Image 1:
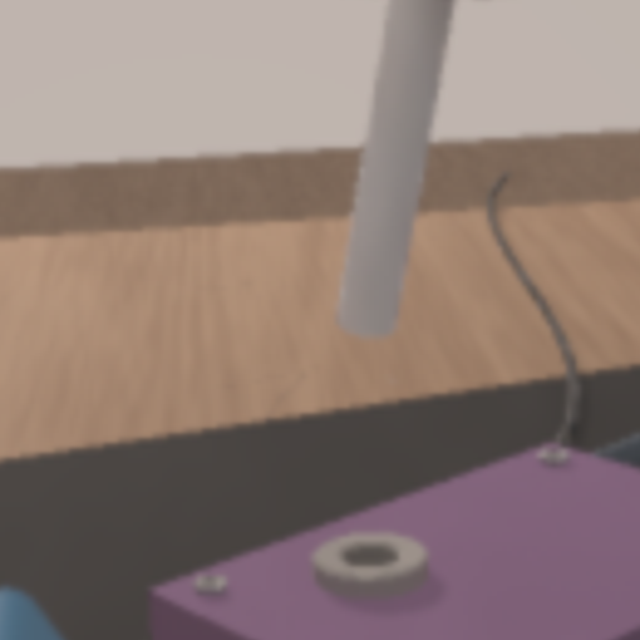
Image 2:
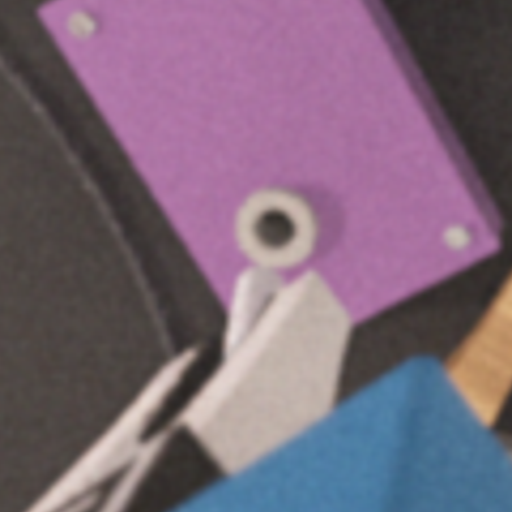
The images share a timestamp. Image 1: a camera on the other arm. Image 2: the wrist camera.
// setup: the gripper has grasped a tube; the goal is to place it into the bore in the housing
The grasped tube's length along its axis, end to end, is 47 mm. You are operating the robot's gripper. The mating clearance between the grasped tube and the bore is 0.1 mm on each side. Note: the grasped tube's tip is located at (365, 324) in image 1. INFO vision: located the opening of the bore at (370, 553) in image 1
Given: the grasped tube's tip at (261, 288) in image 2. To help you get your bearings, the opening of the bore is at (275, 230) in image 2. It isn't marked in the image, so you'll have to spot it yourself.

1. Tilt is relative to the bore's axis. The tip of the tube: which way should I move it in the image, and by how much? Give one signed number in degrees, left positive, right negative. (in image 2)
-11°
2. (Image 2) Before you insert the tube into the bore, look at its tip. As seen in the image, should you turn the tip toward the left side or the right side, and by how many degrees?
The right side, 11 degrees
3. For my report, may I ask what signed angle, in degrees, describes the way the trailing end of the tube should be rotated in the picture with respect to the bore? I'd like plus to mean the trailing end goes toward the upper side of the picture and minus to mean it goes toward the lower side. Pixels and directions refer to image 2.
-8°
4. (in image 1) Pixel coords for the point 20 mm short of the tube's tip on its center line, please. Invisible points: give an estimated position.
(393, 159)
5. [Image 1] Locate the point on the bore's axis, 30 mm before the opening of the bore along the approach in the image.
(362, 316)
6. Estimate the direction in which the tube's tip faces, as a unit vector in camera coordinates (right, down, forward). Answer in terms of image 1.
[-0.11, 0.87, 0.48]
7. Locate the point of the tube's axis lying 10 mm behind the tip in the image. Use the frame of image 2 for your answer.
(260, 300)
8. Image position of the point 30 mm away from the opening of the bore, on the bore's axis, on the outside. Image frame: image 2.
(237, 284)
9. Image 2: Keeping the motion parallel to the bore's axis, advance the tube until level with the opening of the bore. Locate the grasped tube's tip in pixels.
(296, 233)
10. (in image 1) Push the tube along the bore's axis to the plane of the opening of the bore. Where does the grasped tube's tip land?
(373, 565)
